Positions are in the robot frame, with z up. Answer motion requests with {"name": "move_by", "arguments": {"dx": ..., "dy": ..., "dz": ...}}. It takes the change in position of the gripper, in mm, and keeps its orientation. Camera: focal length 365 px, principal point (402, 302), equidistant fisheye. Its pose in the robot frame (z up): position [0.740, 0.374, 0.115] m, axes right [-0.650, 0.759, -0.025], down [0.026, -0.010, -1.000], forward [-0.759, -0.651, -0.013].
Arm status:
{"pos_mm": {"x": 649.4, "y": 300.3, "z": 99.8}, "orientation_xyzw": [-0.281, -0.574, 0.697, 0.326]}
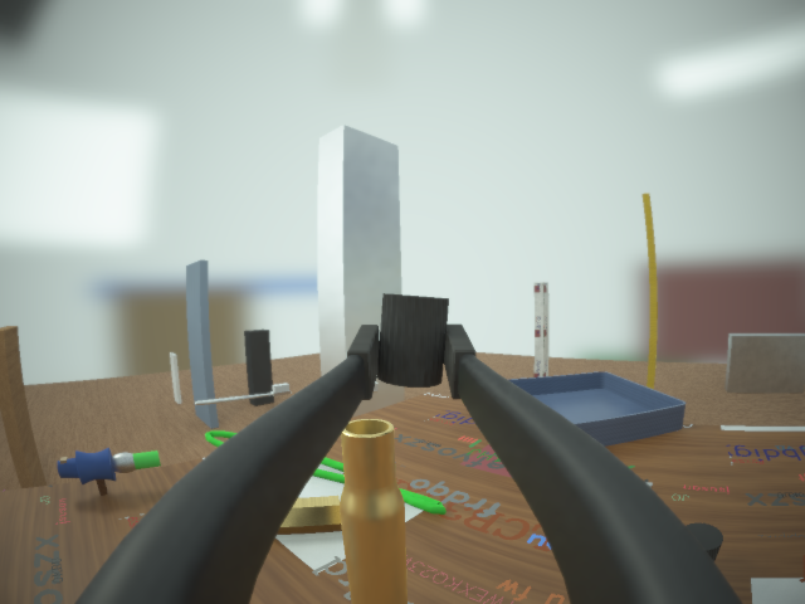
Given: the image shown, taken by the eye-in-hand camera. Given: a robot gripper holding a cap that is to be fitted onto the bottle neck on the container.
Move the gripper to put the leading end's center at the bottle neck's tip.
{"name": "move_by", "arguments": {"dx": 18.0, "dy": -1.3, "dz": -11.3}}
